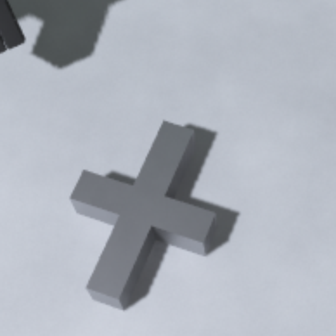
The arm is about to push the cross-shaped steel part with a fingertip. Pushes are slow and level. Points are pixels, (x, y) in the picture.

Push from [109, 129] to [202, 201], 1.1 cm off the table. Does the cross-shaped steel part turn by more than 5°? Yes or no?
Yes

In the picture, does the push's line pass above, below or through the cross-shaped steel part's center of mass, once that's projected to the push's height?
Above it

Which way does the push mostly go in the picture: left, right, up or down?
right
